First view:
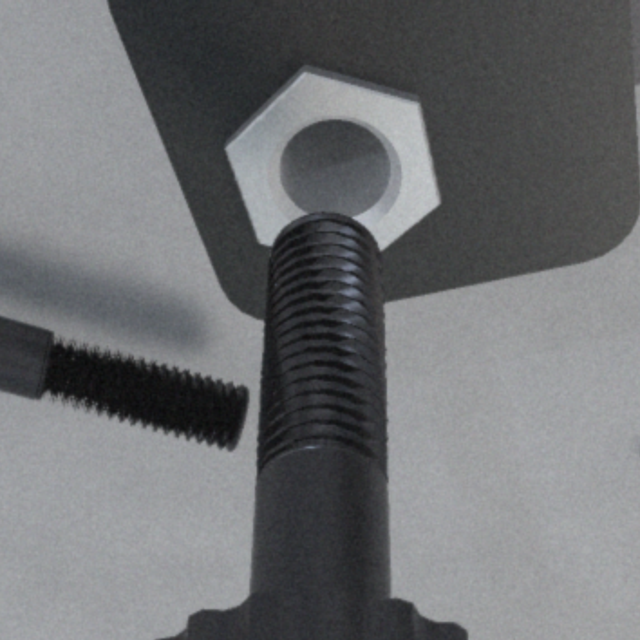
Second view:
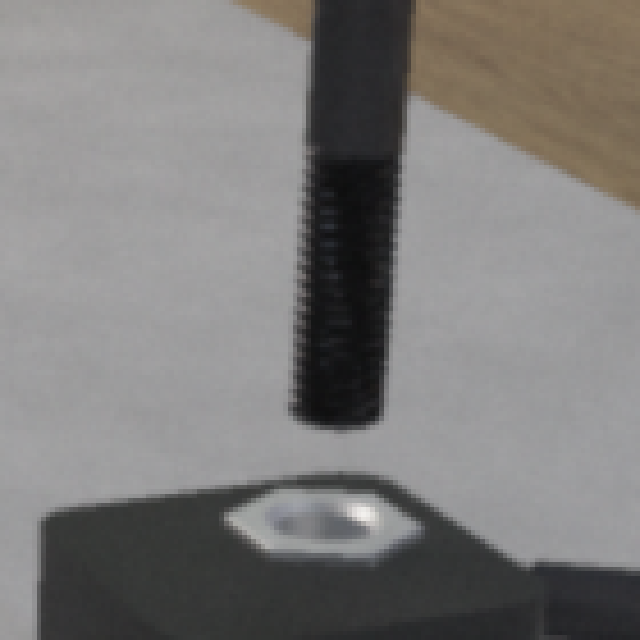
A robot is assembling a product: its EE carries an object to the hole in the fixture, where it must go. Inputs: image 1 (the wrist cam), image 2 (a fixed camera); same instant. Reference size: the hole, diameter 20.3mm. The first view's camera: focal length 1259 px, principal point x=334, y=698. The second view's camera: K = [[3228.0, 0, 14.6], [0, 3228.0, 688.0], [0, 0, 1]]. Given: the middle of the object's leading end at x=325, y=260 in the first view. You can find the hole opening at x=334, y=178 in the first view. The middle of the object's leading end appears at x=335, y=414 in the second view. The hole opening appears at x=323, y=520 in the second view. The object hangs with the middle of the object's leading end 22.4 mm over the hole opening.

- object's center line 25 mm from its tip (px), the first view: x=324, y=355
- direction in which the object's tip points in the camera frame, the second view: [-0.02, 0.90, 0.44]
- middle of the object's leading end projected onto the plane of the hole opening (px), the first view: x=326, y=181
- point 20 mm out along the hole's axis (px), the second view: x=328, y=427
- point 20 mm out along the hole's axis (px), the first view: x=334, y=248
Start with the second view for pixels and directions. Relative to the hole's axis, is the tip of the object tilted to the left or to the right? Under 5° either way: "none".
none
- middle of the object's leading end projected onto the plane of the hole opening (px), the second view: x=329, y=518
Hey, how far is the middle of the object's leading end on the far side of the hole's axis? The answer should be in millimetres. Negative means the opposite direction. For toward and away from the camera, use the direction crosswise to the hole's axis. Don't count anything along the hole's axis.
0.9
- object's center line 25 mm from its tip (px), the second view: x=344, y=296
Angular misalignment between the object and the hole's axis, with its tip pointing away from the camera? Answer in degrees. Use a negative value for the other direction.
2
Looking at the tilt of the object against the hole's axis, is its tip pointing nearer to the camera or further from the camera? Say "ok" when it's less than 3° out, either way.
ok
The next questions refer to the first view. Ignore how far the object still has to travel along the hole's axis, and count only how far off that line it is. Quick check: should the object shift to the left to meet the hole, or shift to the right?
It should shift to the right.
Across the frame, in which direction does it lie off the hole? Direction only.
left
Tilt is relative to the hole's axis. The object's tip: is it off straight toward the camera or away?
Away, by 2°.
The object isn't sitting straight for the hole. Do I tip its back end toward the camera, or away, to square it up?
Away
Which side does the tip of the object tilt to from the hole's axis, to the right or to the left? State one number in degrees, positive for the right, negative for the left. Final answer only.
0
